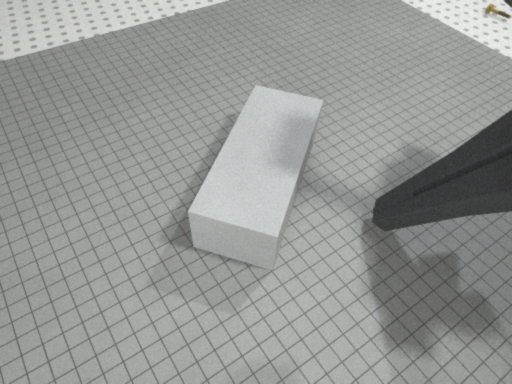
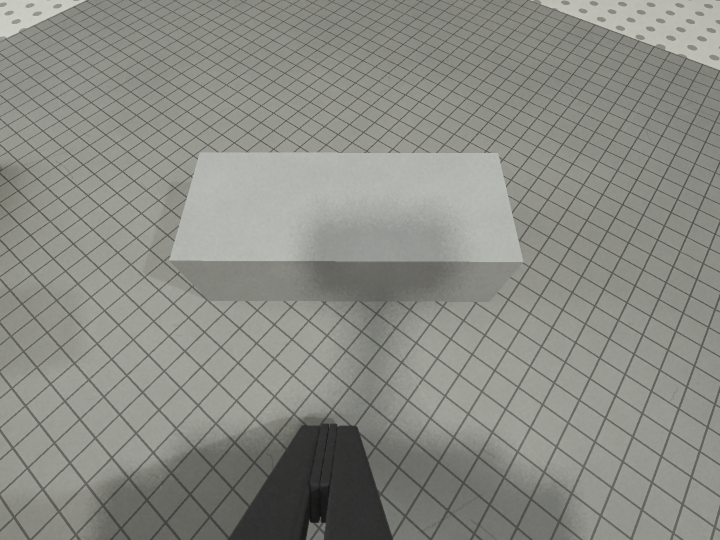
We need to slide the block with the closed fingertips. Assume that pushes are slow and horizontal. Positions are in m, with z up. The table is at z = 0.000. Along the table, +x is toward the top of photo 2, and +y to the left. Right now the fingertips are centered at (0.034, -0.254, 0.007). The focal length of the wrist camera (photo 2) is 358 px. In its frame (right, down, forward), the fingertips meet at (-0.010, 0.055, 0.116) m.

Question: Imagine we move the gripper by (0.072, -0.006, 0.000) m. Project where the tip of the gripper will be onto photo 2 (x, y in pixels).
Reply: (349, 248)

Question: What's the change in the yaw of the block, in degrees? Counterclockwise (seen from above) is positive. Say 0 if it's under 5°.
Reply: 0
